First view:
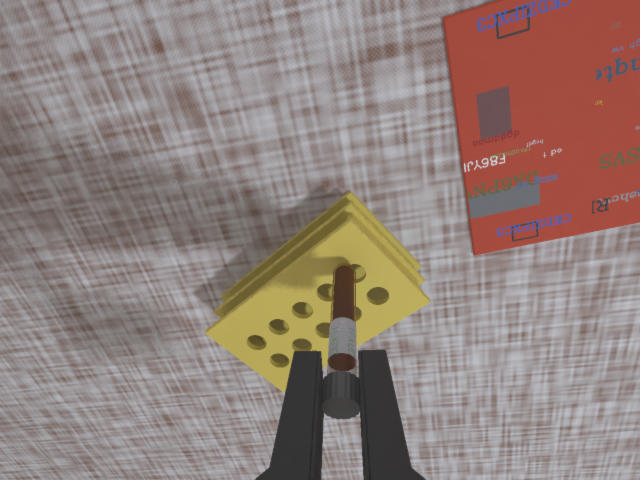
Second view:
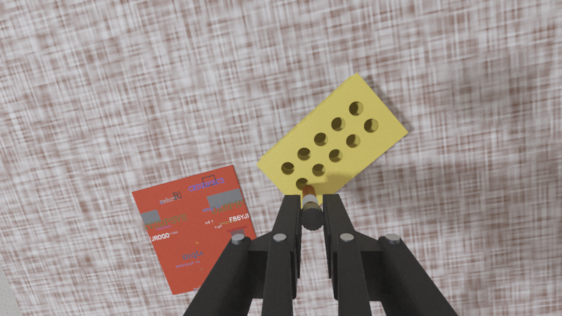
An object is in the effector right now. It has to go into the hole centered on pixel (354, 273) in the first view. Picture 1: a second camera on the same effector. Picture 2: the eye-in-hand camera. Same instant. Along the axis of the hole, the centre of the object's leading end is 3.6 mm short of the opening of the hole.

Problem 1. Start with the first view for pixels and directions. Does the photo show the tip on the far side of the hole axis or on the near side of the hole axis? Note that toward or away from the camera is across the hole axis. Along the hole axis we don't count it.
near side

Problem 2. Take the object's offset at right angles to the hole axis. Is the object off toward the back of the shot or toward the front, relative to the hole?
Toward the front

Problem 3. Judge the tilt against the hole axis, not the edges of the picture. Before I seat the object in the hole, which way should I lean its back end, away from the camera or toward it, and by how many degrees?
Toward the camera, by 6 degrees.

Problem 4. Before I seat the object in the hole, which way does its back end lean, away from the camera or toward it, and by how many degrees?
Away from the camera, by 6 degrees.

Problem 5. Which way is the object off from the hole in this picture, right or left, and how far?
Left, 4.3 mm

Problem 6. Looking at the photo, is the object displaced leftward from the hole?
Yes
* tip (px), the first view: (344, 270)
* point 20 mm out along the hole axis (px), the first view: (355, 303)
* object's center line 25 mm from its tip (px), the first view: (343, 314)
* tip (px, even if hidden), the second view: (308, 190)
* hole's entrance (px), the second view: (302, 184)
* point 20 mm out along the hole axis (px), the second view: (302, 193)
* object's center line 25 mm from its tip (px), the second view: (309, 199)
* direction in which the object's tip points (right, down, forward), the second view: [0.07, -0.10, 0.99]
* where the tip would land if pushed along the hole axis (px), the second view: (308, 189)
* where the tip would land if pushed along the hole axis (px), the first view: (344, 266)
